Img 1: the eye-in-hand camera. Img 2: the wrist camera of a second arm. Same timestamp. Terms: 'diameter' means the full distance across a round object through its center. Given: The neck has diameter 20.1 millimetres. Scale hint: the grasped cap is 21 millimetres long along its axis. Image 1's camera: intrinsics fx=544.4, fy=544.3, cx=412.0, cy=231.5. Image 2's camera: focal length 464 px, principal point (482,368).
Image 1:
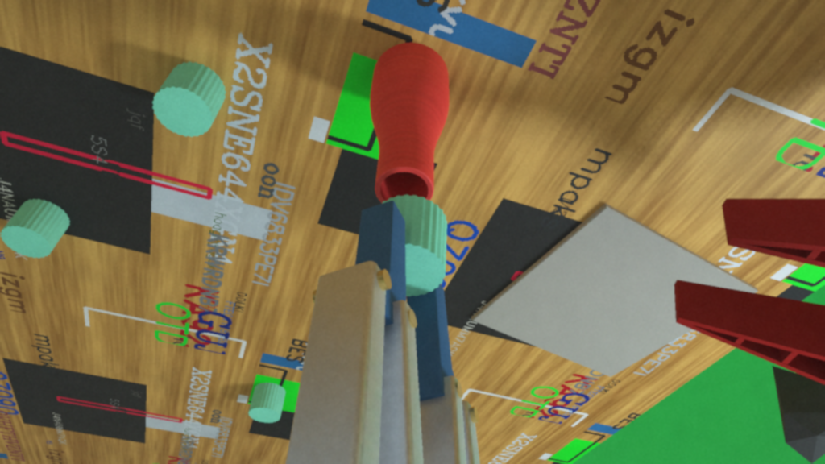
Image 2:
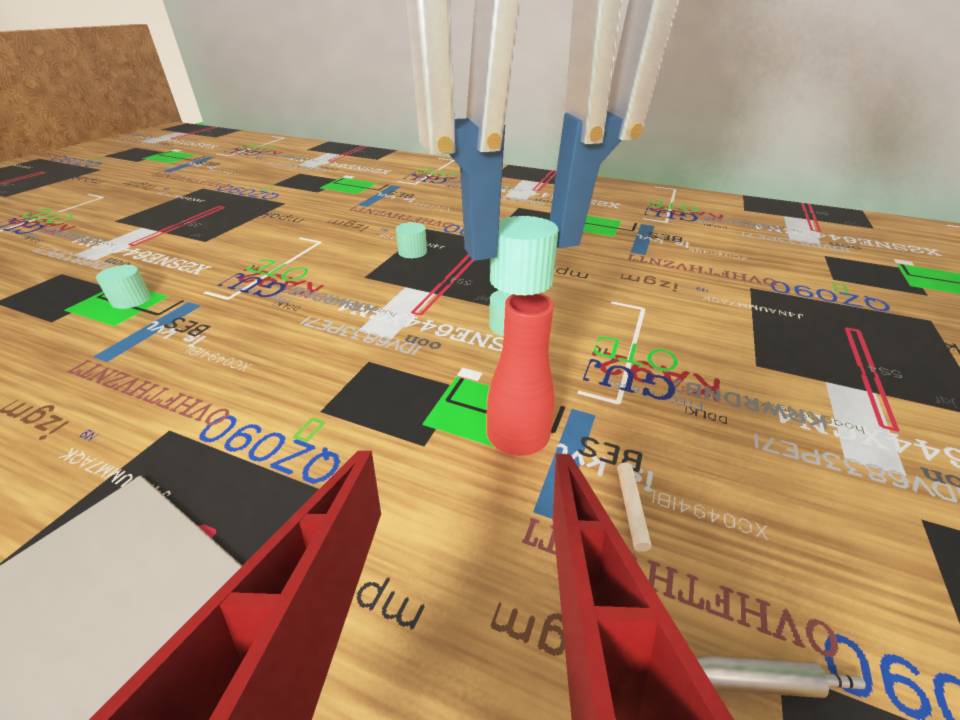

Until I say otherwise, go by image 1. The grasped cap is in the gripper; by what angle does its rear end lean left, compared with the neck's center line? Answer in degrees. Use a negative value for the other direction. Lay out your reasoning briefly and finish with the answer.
Leading end at (409,222)
10 mm back along its center line: (407,244)
If it were straight, that would be at (408,244)
The difference has a component of 1.3 px left
At about 3.14 px/mm, that's 1.3 / 3.14 = 0.4 mm
Its rear end leans asin(0.4 / 10) = 2° that way, so its leading end points right
Answer: 2
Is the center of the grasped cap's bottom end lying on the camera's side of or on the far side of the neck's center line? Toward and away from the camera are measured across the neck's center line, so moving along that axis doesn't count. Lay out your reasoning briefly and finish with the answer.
Image 1: leading end at (409,222), neck at (404,190)
Image 2: leading end at (521,280), neck at (529,302)
Let g be the gap along the axis, d the offset away from image 1's camera, and s the offset to the right in image 1
s ≈ 2.5 mm
In image 1 it looks 10.4 mm out along the axis: 0.65 g + 0.76 d - 0.01 s = 10.4
In image 2 it looks 8.5 mm out along the axis: 0.86 g - 0.02 d - 0.51 s = 8.5
Solving: g = 11.5 mm, d = 3.9 mm
Answer: far side
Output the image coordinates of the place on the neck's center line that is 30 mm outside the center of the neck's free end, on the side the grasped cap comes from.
(400,255)
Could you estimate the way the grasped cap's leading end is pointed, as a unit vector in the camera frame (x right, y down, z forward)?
[0.07, -0.71, 0.70]
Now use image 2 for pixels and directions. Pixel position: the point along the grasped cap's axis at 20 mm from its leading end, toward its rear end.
(524,230)
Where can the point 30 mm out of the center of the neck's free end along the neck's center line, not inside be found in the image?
(535,233)
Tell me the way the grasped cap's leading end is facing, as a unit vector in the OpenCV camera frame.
[0.00, 0.80, 0.60]
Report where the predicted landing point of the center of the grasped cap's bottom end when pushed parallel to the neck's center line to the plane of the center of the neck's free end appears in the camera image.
(519,305)
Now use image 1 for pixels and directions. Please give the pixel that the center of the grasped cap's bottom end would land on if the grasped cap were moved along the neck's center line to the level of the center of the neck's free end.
(411,199)
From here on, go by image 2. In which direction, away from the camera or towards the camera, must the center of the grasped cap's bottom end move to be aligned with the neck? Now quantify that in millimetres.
away, 2.6 mm
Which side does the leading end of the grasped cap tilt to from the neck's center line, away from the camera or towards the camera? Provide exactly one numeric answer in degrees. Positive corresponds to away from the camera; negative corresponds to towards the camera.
-2
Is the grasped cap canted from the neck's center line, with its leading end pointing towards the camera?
yes
